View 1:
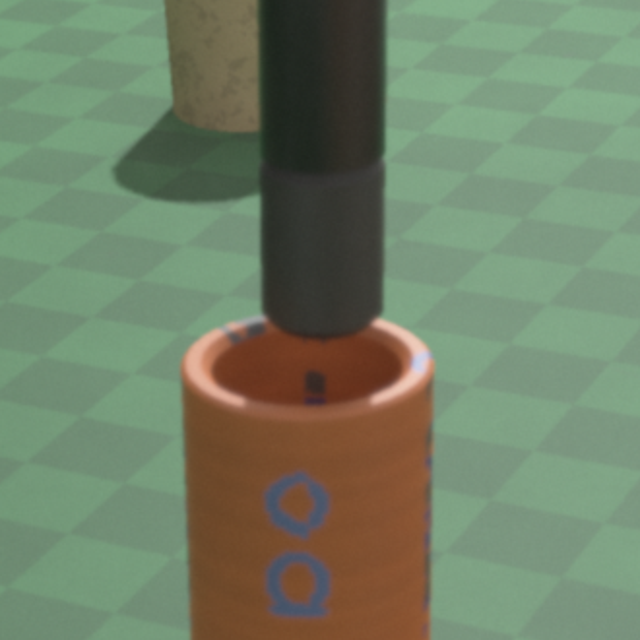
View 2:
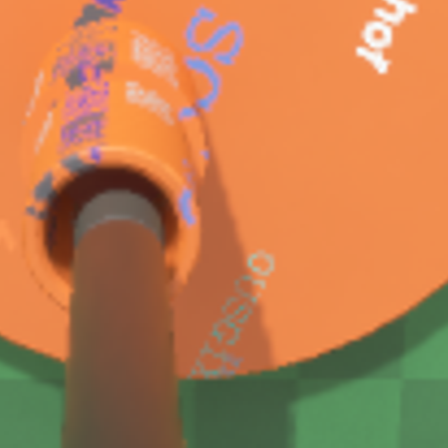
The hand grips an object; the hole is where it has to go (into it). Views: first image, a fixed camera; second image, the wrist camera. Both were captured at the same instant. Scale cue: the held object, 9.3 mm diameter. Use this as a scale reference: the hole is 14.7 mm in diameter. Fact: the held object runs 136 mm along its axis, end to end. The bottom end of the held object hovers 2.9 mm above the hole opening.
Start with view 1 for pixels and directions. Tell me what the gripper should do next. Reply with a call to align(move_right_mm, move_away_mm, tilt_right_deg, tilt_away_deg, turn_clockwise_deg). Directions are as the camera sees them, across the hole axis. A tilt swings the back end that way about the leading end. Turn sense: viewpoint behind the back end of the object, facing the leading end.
align(-1.2, -0.7, 0, 0, 0)
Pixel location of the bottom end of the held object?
(322, 320)
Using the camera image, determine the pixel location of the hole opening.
(306, 359)
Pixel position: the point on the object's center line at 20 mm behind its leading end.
(322, 68)
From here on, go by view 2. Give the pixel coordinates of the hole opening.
(111, 236)
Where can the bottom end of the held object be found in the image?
(118, 232)
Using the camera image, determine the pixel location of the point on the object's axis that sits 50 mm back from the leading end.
(121, 374)
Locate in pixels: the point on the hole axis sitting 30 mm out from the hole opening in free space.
(109, 314)
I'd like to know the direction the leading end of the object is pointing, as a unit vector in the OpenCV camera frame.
[-0.01, -0.43, 0.90]
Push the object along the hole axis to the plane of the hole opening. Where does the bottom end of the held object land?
(118, 225)
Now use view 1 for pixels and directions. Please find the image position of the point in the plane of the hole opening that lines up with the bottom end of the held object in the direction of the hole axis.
(322, 355)
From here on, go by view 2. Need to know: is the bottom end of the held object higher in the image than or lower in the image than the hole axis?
Higher
